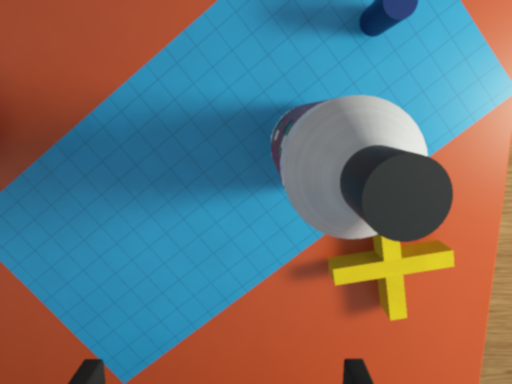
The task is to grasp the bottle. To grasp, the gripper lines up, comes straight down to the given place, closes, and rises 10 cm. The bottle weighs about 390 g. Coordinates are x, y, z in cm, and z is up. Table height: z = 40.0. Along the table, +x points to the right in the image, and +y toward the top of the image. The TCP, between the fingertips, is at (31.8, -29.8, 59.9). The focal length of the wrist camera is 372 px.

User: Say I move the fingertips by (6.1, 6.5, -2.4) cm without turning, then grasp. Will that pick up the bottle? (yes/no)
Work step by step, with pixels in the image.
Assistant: Open fingertips: (284, 181) and (502, 181)
Their height above the table: 17.6 cm
Way in: clear.
The fingers overlap it by 2.3 cm from their tips.
Width at the pads: 2.8 cm
Once gripped, the pads press on it head-on.
Weight: about 390 g
Center of mass: (330, 155), 0.2 cm horizontally from the middle of where it's gripped
The pads can hold that.
Answer: yes

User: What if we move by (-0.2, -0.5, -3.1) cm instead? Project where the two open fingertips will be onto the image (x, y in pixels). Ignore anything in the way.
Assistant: (131, 340) and (320, 339)

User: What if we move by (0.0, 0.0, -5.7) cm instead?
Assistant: (151, 299) and (315, 299)

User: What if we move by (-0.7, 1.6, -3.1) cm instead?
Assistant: (114, 294) and (308, 294)

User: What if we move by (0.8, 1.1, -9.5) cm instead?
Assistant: (182, 250) and (319, 250)

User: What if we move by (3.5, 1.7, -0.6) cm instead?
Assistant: (210, 326) and (441, 326)
